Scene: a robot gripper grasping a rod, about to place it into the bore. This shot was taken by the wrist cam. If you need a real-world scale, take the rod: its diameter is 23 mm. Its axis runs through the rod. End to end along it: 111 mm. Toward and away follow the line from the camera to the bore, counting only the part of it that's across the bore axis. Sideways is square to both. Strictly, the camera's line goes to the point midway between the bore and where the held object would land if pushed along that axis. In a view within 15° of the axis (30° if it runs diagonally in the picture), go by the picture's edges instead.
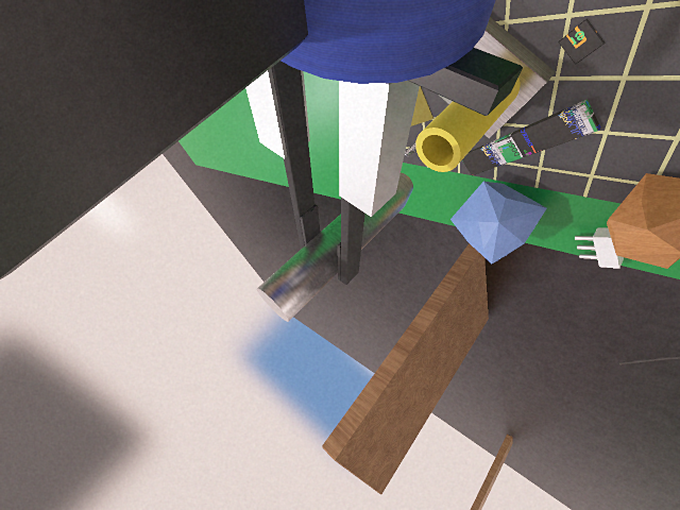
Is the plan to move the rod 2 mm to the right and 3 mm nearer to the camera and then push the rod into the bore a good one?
No. Swing the rod's tail end 3° to the right, pivoting on its tip. Then make that move, and push it straight in.
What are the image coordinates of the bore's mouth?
[437, 150]
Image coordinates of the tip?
[403, 183]
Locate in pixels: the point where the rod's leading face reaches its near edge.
[408, 177]
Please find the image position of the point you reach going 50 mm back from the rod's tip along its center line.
[352, 230]
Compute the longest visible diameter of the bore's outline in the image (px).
34 px
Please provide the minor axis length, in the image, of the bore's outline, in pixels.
27 px
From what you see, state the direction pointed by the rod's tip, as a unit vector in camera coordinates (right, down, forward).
[0.66, -0.64, 0.39]
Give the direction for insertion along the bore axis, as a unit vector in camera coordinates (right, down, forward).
[0.63, -0.67, 0.38]
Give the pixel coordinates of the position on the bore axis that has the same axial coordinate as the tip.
[407, 182]
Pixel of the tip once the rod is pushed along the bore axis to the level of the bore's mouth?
[432, 152]
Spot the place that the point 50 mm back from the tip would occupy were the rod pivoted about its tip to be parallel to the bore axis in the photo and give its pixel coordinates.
[354, 233]
